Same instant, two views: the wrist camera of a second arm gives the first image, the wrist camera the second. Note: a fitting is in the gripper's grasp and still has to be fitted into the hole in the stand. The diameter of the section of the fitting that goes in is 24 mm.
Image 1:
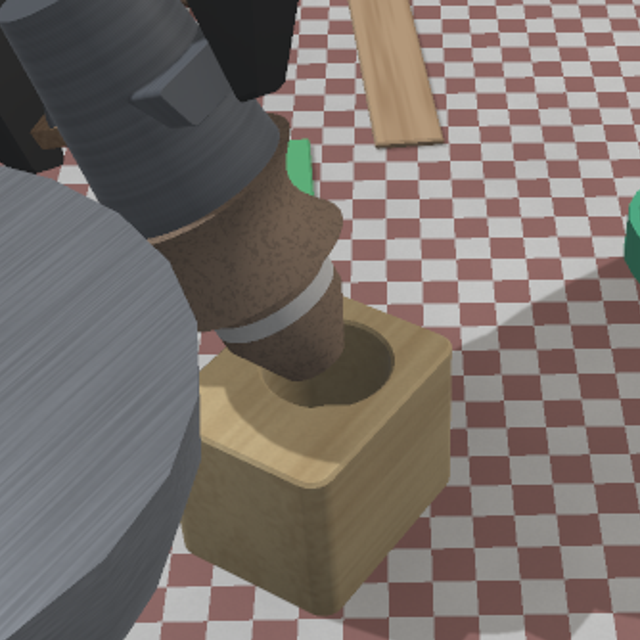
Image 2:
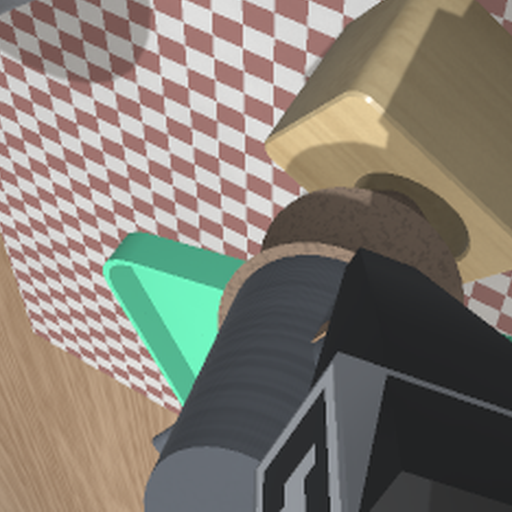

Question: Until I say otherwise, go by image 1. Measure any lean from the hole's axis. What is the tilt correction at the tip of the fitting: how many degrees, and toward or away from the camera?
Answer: 8.5° away from the camera

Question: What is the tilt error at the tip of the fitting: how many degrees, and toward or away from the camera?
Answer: 8.5° toward the camera

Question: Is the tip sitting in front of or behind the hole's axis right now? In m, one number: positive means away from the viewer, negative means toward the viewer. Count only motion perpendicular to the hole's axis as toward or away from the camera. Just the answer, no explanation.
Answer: -0.0021

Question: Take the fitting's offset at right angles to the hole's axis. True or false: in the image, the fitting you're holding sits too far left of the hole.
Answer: True

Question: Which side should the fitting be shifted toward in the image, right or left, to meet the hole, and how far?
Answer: Right, 2.2 mm

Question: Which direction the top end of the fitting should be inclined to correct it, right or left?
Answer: It should be inclined to the right.

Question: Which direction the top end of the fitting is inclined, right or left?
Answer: It is inclined to the left.
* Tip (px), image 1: (313, 357)
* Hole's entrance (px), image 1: (326, 361)
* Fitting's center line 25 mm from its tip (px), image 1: (243, 251)
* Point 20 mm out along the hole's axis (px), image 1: (319, 275)
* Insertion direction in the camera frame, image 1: [-0.01, 0.68, 0.74]
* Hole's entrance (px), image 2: (408, 219)
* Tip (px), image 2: (391, 220)
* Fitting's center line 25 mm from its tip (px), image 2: (354, 293)
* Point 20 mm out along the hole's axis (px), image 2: (361, 304)
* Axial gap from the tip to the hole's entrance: 0.0030 m
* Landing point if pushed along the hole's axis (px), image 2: (398, 208)
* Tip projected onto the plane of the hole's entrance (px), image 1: (314, 369)

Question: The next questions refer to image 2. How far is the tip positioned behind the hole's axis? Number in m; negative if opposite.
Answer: -0.0016

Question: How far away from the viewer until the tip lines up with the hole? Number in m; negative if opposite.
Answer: 0.0016

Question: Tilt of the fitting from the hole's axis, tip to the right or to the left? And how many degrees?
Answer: 1.1° left

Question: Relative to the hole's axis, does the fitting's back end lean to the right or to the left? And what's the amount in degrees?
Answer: 1.1° right
